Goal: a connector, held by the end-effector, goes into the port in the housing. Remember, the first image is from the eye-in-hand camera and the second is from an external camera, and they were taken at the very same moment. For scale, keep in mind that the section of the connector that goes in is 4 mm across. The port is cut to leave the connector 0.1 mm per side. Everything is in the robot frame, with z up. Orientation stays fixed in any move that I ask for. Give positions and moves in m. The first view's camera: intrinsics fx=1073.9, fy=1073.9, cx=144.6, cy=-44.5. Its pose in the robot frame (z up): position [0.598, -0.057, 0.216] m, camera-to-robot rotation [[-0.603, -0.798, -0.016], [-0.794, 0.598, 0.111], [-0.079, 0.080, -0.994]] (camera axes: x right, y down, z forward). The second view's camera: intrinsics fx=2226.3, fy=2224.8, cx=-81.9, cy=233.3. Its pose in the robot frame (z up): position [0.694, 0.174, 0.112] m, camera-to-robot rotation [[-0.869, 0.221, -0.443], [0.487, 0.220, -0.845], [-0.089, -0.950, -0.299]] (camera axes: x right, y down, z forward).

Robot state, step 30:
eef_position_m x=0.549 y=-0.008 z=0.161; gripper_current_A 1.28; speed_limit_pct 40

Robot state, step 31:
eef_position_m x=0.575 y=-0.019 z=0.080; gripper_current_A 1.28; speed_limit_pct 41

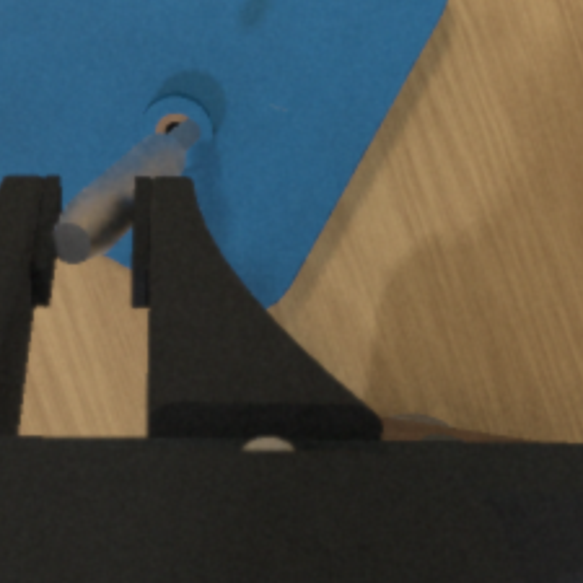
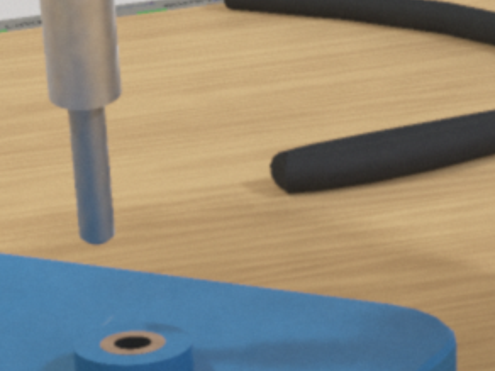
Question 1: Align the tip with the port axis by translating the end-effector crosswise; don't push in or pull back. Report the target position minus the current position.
x=-0.001 y=0.004 z=0.000
